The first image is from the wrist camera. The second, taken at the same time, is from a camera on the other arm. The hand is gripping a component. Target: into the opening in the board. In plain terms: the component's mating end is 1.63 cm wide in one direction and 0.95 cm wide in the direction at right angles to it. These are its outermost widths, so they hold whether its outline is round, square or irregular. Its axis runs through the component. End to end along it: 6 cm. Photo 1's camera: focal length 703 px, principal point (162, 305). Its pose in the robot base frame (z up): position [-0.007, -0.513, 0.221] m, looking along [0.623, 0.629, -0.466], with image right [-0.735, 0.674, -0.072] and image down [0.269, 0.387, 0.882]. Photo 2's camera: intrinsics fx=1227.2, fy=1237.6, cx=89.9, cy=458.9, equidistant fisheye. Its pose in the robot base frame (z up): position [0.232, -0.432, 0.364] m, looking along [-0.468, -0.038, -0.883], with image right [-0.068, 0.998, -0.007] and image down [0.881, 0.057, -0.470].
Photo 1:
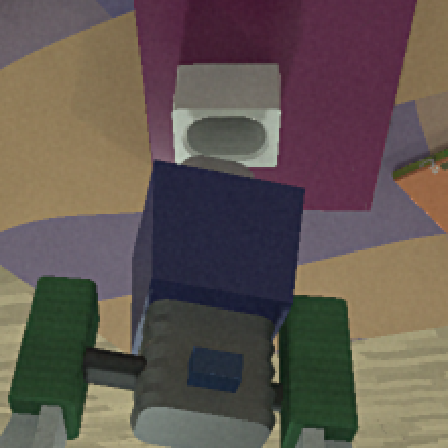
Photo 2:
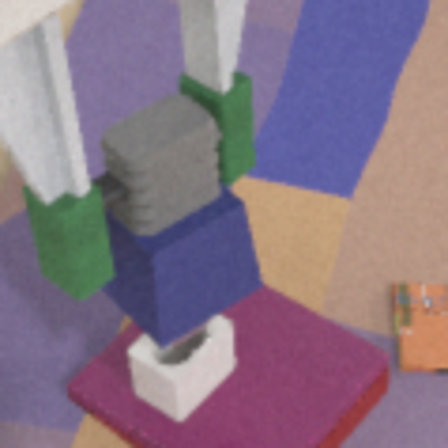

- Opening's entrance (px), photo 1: (225, 139)

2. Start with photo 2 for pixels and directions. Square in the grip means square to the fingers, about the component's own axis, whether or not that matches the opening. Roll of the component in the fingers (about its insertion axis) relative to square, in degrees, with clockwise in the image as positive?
9.1°
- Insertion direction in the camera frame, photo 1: [0.08, -0.79, 0.61]
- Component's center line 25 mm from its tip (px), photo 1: (210, 264)
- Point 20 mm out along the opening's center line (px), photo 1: (222, 205)

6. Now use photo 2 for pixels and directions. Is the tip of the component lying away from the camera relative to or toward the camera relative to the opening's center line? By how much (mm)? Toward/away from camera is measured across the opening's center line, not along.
Toward, 3 mm

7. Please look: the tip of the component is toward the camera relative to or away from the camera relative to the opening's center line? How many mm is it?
Toward, 3 mm

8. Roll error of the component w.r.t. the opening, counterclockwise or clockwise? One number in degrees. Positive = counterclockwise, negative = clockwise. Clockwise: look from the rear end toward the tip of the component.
-14.0

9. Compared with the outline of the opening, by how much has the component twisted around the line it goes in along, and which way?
Clockwise, 14.0°.
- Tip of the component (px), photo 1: (215, 174)
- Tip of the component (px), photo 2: (181, 324)
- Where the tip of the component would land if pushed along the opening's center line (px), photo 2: (183, 347)
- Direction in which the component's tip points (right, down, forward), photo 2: [0.13, 0.56, 0.82]
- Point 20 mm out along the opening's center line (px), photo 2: (173, 281)
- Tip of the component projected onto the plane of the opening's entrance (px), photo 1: (217, 148)
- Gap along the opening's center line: 8 mm
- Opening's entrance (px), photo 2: (180, 337)

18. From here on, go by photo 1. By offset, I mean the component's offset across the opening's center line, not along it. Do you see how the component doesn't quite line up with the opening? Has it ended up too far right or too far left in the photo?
It's ended up too far left.

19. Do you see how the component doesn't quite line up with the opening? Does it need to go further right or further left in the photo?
It needs to go further right.
